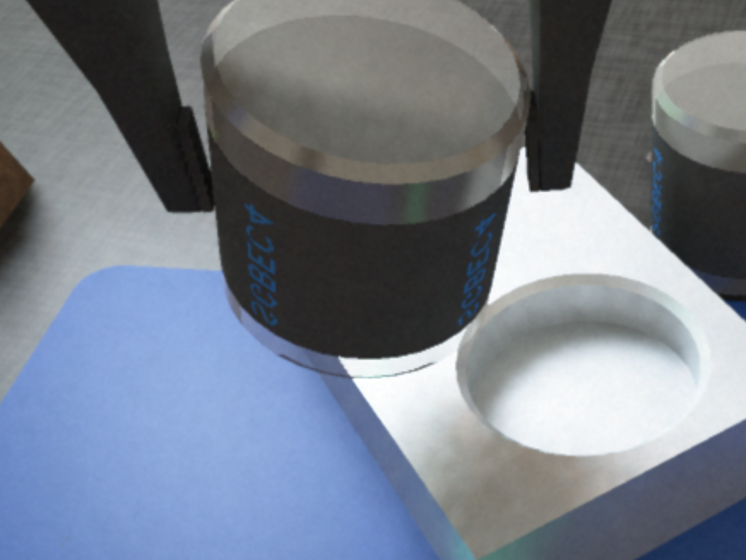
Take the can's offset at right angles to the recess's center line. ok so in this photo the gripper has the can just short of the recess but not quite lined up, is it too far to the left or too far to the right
too far to the left
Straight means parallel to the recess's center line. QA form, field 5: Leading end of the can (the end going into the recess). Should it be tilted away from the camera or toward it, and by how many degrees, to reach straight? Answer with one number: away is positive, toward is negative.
-8°
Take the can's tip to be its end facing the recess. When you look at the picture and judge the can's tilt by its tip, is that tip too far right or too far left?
The tip is too far left.
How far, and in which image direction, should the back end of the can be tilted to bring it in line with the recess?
13° to the left
